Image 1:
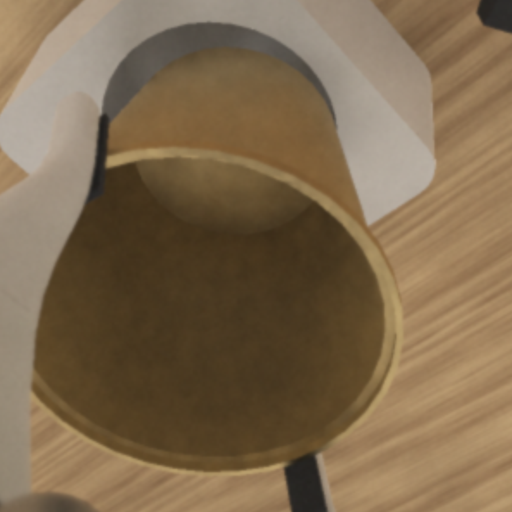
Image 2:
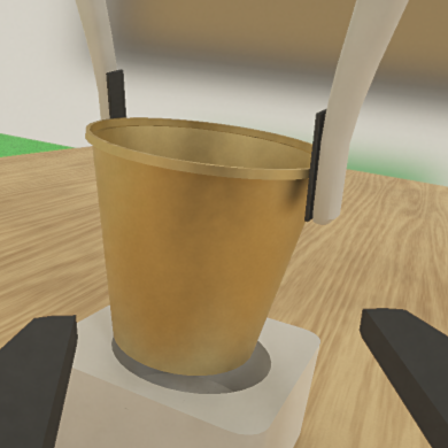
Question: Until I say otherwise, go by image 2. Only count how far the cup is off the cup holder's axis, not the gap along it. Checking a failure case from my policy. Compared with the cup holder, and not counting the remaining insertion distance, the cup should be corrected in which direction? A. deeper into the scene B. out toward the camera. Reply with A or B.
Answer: A
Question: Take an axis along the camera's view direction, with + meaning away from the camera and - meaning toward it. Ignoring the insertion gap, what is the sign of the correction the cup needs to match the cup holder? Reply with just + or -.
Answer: +
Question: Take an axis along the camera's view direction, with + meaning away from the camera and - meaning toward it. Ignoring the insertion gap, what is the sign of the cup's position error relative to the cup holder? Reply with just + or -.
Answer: -
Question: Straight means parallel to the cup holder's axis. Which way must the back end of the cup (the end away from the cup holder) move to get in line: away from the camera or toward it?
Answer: Away from the camera
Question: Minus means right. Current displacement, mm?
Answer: 2.8 mm
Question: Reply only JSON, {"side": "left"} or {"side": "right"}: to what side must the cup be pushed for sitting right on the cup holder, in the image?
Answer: {"side": "right"}
